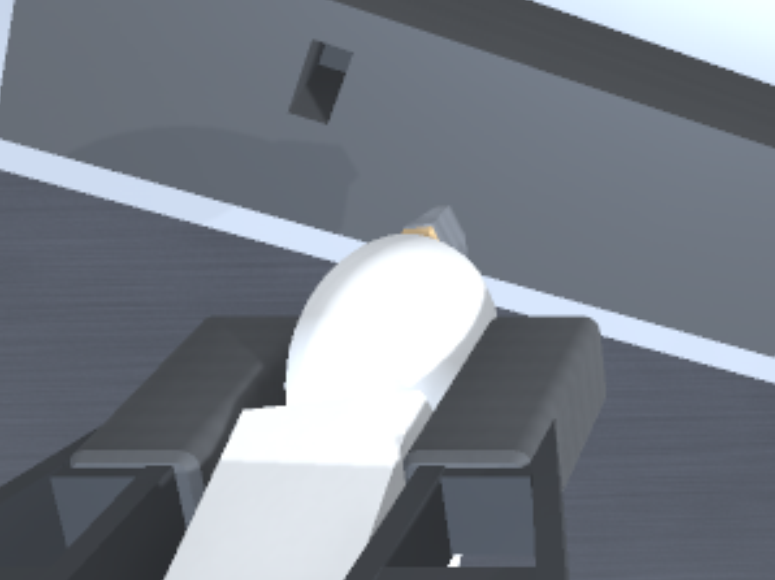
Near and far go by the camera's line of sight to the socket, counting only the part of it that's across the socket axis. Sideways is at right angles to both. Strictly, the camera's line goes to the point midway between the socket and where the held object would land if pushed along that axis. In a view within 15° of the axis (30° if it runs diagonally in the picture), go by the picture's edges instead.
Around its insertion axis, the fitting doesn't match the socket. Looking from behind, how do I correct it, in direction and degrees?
Clockwise by 33°
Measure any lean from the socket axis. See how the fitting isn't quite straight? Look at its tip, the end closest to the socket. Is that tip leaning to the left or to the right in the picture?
Left
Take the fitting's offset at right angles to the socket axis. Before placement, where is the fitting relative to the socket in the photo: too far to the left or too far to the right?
It's too far to the right.
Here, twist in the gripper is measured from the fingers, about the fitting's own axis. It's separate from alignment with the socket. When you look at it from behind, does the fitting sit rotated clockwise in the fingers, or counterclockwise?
counterclockwise
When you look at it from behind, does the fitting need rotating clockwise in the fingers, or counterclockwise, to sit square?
clockwise
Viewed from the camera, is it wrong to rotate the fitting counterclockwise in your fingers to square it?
Yes
